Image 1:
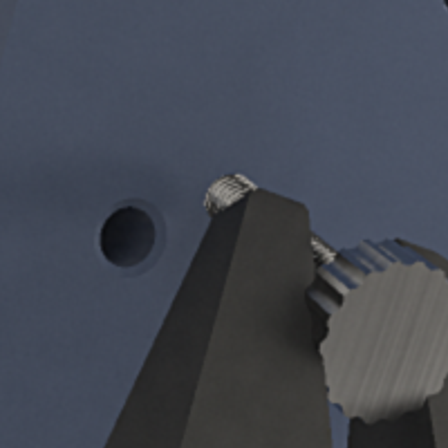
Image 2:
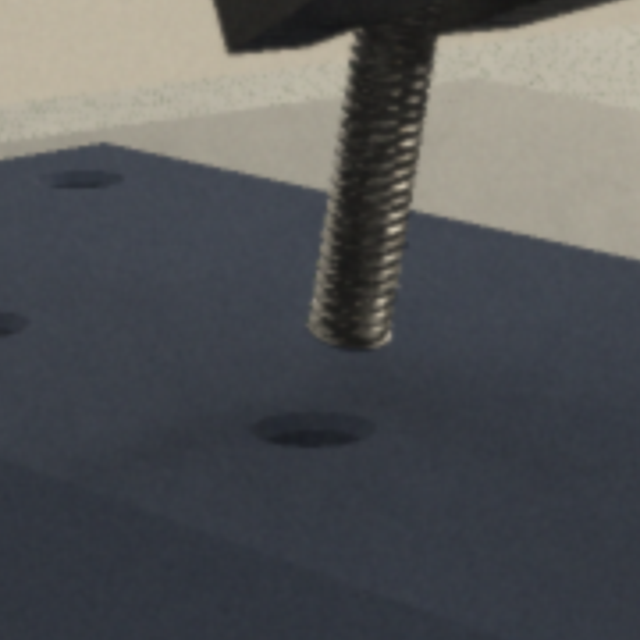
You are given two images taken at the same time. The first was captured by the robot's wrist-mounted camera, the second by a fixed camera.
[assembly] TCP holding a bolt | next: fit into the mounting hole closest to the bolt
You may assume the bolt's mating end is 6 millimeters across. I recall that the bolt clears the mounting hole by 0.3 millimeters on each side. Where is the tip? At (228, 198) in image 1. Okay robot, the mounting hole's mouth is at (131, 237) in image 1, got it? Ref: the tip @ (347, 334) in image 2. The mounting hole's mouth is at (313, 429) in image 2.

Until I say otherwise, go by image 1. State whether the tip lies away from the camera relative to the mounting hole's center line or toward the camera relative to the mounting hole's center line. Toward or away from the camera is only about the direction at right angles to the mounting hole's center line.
away
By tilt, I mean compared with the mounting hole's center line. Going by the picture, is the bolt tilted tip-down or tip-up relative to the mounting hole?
tip-up
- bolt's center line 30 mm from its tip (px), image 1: (354, 308)
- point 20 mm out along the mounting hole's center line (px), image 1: (211, 261)
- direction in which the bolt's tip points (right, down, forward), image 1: [-0.46, -0.14, 0.88]
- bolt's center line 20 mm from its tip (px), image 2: (390, 65)
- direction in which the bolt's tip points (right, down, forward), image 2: [-0.14, 0.97, 0.21]
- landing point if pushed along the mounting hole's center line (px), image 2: (348, 386)
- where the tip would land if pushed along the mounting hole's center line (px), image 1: (213, 195)
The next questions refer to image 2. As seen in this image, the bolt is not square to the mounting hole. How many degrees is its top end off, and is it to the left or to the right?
9 degrees, to the right
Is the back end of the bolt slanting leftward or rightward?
It slants rightward.
